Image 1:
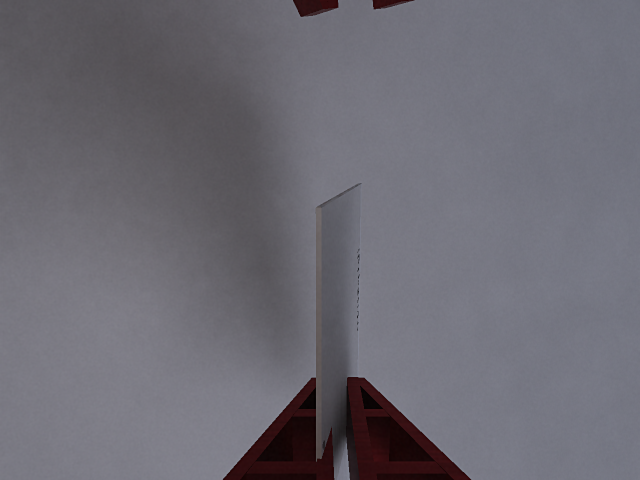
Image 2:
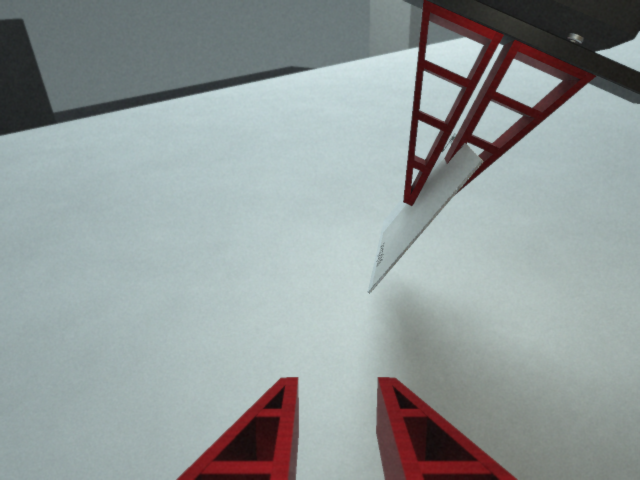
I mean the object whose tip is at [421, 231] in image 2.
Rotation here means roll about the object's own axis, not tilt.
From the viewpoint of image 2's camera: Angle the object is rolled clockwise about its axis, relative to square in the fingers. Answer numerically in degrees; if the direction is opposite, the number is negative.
12
